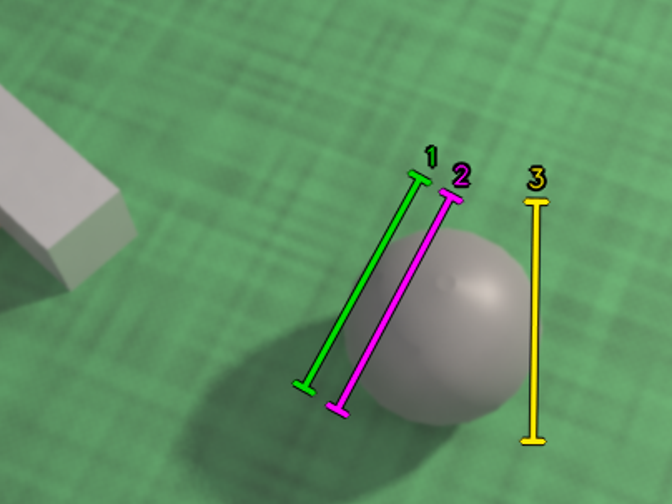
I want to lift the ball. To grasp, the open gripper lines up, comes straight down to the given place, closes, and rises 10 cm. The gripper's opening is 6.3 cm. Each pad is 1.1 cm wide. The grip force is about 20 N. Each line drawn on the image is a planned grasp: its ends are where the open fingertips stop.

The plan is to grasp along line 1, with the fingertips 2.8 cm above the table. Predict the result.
It slips out as the fingers close.
